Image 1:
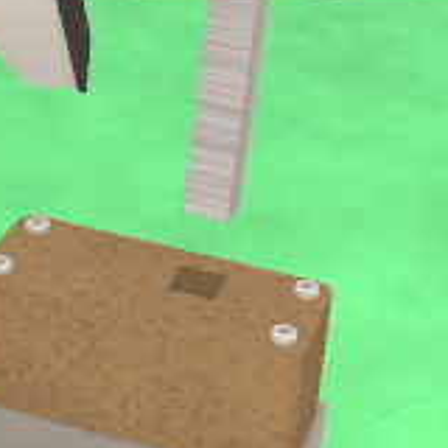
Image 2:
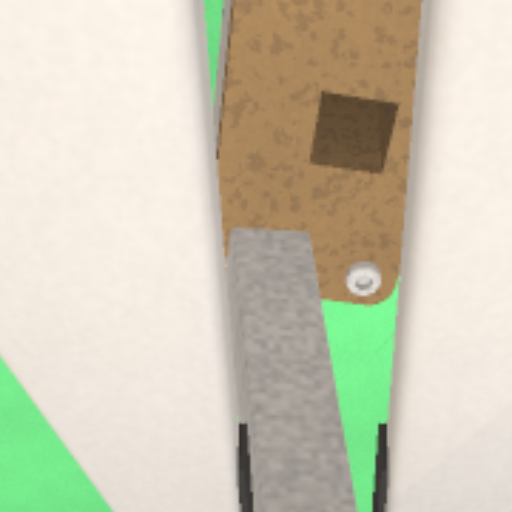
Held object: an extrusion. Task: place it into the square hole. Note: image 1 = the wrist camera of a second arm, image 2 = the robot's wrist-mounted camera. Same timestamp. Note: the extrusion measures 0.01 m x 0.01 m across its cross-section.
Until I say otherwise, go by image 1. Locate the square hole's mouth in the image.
(198, 282)

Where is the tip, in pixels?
(210, 208)

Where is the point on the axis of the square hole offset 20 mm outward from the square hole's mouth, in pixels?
(205, 201)

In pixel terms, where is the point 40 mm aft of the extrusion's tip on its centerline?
(235, 19)

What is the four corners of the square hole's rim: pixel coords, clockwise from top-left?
(183, 265), (228, 276), (213, 300), (166, 289)

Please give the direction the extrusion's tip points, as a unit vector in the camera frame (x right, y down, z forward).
[-0.14, 0.95, 0.27]

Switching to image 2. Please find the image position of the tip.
(266, 263)

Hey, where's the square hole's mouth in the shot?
(353, 134)

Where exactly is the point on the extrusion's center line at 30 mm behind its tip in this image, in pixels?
(290, 436)

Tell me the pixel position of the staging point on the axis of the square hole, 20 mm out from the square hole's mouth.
(357, 222)

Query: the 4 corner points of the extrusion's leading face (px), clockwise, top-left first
(230, 227), (310, 231), (299, 296), (224, 292)

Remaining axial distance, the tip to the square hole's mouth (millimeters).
24.9 mm

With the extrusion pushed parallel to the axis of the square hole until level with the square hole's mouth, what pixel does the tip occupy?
(270, 151)

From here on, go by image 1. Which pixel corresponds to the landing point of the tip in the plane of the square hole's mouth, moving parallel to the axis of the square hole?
(200, 313)

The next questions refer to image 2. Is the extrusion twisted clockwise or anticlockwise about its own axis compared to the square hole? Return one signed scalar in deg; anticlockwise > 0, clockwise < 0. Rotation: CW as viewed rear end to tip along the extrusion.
1

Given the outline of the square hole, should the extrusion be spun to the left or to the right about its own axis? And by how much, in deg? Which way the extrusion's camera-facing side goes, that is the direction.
right, 1°

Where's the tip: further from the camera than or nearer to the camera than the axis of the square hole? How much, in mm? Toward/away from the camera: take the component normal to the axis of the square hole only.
further, 2.4 mm

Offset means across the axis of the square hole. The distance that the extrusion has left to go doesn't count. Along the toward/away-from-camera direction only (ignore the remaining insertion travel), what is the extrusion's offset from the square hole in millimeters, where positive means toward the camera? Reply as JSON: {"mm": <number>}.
{"mm": -2.4}

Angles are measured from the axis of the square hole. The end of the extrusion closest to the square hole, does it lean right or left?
It leans left.

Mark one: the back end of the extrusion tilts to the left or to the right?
right

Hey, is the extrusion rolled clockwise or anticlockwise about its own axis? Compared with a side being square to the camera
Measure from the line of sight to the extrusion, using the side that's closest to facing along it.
clockwise

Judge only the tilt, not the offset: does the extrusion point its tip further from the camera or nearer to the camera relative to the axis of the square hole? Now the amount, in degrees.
nearer, 2°

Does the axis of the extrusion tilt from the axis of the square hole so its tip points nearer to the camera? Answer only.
yes

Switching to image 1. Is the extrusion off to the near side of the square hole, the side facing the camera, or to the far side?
near

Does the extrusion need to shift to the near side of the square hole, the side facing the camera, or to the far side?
far
